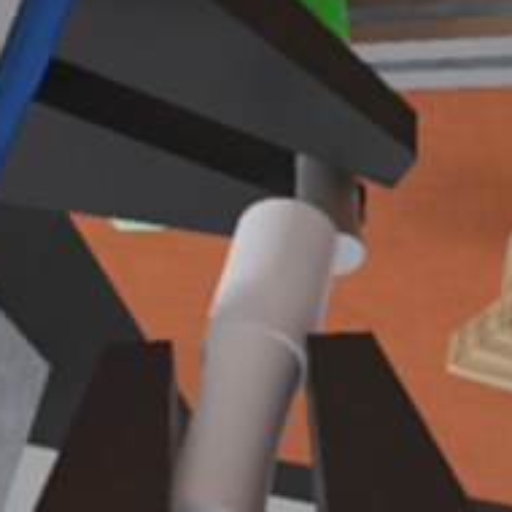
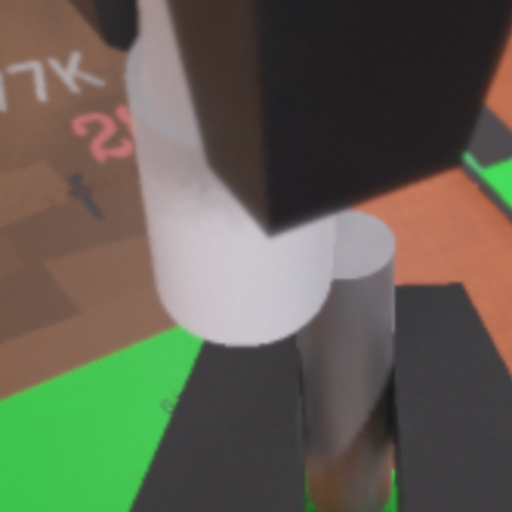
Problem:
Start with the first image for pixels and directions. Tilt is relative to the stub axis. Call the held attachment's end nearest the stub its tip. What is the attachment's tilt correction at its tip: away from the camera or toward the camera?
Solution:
The tip needs 4° toward the camera.
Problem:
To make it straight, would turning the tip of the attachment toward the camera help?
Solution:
Yes
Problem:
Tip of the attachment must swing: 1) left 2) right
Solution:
1
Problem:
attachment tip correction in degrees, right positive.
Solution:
-12
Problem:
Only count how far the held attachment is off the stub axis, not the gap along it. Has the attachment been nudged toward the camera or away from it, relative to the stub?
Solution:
Toward it
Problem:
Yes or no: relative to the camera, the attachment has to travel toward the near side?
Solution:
No
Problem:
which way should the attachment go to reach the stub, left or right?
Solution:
right
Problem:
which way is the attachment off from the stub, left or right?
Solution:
left
